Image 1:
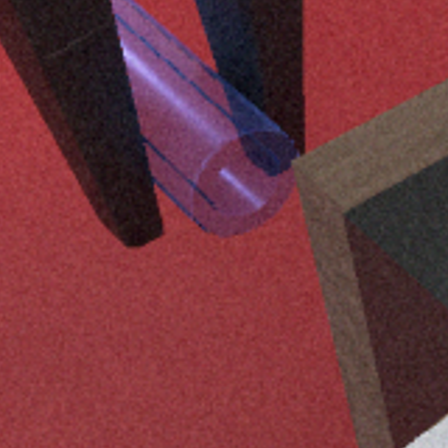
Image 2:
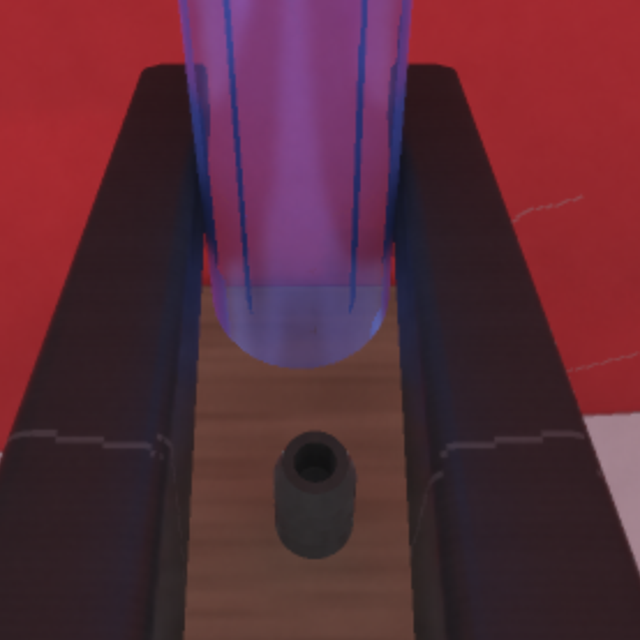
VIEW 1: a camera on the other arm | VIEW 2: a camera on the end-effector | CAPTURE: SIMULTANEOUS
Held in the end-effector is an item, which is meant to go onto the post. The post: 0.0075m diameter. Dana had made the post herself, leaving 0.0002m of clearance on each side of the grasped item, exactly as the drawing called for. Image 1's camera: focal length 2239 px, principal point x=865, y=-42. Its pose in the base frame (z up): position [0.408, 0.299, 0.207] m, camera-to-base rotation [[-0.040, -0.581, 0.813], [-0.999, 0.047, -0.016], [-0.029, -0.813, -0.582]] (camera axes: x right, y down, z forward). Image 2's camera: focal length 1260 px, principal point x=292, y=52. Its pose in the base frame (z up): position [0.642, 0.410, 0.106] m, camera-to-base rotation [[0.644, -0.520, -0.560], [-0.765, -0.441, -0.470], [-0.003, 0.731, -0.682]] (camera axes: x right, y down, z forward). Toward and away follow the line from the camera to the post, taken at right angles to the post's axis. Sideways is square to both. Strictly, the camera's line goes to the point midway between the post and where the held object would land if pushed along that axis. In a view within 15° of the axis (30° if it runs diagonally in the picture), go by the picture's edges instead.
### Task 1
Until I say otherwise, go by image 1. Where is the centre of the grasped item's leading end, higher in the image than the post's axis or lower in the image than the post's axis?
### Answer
lower
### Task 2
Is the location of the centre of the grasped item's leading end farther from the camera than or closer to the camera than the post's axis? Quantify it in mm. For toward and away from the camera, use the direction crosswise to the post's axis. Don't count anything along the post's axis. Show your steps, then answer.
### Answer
Image 1: leading end at x=247, y=183, post at x=407, y=314
Image 2: leading end at x=300, y=290, post at x=315, y=461
Let g be the gap along the axis, d the offset away from image 1's camera, and s the offset downward in image 1
s ≈ 1.2 mm
In image 1 it looks 21.0 mm out along the axis: 0.75 g - 0.66 d = 21.0
In image 2 it looks 11.6 mm out along the axis: 0.42 g + 0.84 d + 0.35 s = 11.6
Solving: g = 27.6 mm, d = -0.5 mm
Answer: closer, 0.5 mm
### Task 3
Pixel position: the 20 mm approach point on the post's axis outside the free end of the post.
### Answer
x=296, y=213
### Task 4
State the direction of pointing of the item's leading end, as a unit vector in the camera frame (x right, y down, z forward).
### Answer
[0.69, 0.42, -0.60]
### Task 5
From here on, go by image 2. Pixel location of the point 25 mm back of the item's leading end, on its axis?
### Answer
x=296, y=56
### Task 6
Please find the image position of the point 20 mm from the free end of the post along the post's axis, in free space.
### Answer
x=317, y=344
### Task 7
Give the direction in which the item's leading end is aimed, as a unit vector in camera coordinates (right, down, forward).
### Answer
[0.01, 0.67, 0.74]
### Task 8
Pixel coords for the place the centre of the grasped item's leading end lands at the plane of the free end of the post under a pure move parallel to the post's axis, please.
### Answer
x=300, y=462
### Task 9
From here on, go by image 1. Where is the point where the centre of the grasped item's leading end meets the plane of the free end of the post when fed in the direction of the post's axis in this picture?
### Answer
x=395, y=321
